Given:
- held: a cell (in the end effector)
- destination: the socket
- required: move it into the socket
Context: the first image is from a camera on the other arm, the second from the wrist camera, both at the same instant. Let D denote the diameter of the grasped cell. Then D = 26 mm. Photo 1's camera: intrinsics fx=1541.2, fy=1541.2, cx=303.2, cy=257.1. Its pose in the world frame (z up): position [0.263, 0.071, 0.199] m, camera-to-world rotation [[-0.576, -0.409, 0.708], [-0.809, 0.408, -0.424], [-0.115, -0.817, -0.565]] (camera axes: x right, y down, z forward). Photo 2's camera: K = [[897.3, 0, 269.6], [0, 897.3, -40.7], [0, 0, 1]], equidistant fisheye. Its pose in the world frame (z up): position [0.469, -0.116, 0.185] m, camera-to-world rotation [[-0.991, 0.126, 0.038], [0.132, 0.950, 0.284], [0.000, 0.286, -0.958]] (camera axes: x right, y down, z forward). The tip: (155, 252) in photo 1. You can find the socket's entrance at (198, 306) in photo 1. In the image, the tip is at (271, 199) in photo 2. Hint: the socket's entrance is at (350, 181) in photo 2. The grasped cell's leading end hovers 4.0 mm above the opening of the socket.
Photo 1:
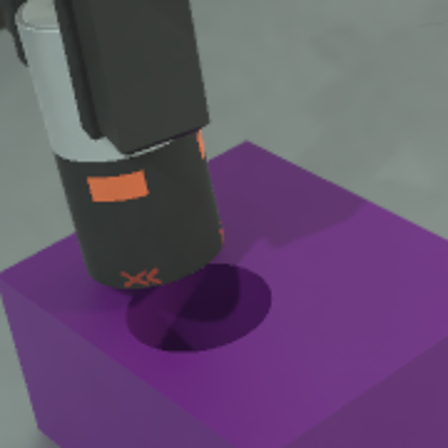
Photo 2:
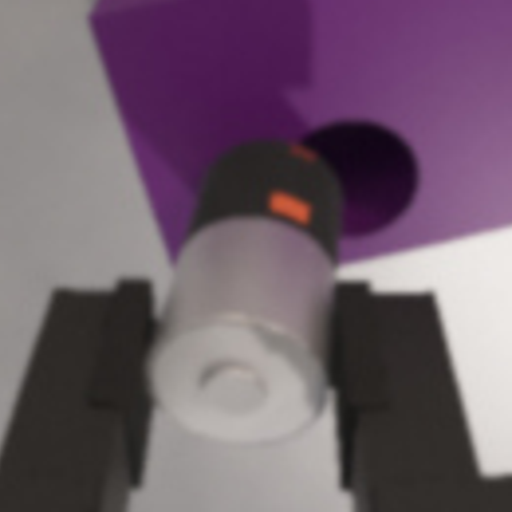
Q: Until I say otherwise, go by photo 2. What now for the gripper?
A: Tilt the cell's tail end 5.8° right, pivoting on its tip. Shift the cell 15 mm right. Then slide it straight in.
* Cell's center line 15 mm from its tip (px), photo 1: (137, 181)
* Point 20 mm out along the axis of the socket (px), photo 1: (180, 212)
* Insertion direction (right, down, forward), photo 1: [0.12, 0.82, 0.57]
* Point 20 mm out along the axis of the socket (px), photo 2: (359, 241)
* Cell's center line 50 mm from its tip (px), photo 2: (235, 388)
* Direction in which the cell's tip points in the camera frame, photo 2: [0.10, -0.30, 0.95]
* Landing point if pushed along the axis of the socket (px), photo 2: (271, 188)
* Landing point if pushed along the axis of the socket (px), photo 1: (159, 270)
